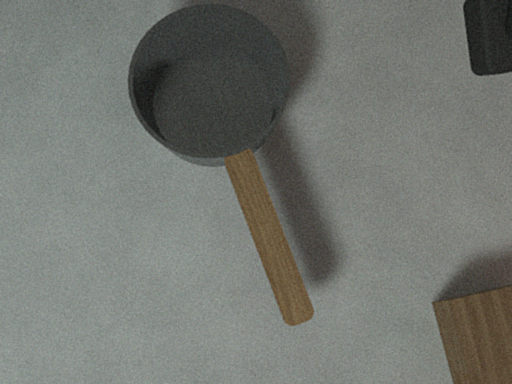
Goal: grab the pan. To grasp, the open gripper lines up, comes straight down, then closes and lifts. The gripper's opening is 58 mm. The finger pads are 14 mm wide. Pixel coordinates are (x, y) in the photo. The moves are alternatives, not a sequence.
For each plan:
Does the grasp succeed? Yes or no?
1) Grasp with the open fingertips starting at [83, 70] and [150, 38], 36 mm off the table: No
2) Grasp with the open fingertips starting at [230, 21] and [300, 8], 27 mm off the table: No
